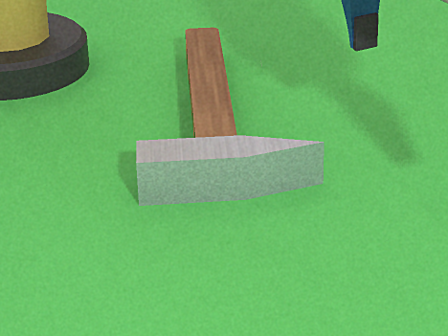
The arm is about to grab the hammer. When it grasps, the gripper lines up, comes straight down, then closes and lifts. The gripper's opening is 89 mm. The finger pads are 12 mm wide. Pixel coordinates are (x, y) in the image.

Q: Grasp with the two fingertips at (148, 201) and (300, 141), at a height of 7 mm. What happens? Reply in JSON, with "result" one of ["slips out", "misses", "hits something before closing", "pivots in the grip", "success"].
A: {"result": "success"}
